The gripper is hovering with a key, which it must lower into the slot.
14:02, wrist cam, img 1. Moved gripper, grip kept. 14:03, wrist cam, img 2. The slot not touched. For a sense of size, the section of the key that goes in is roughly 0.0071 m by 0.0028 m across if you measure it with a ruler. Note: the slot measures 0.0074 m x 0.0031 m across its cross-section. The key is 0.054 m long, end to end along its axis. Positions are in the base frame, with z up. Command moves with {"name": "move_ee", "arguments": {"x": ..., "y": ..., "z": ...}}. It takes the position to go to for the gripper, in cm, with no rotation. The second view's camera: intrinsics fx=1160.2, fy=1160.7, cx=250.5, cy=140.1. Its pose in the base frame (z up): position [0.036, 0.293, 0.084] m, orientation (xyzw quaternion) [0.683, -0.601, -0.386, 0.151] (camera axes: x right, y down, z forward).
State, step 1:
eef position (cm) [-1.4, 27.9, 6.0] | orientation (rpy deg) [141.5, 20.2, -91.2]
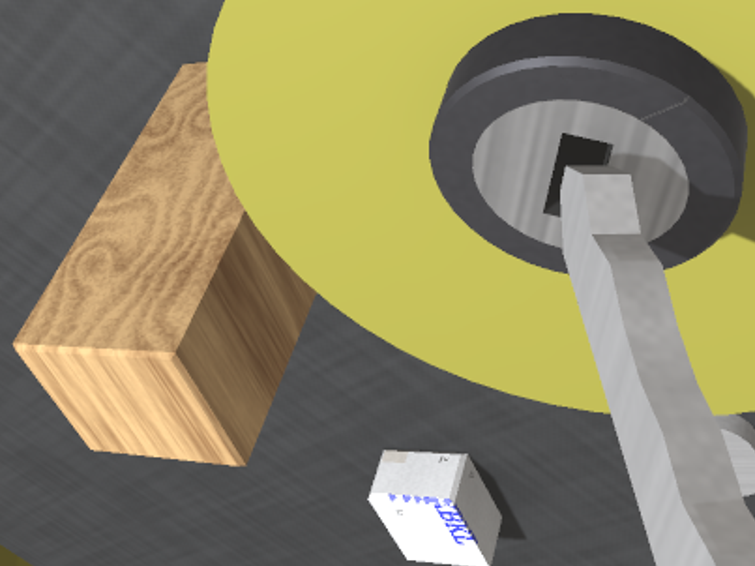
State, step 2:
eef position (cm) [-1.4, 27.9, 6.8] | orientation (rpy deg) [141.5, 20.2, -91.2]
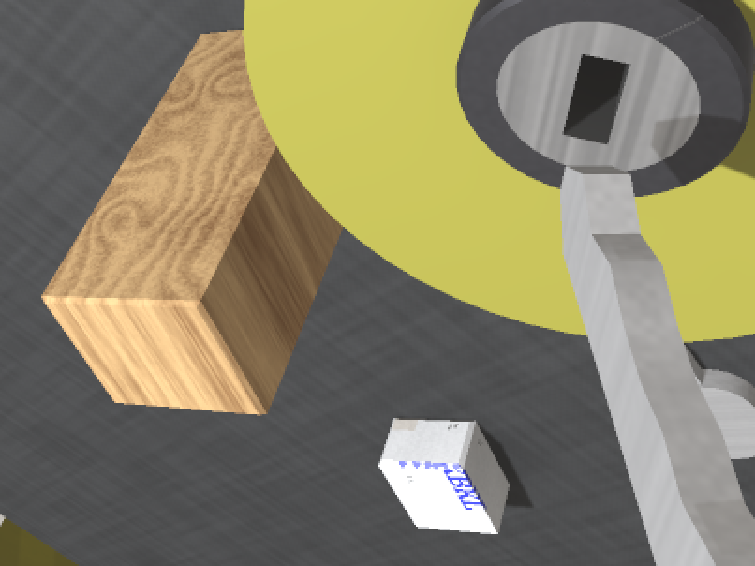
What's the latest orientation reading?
[141.5, 20.2, -91.2]
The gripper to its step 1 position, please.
{"name": "move_ee", "arguments": {"x": -1.4, "y": 27.9, "z": 6.0}}
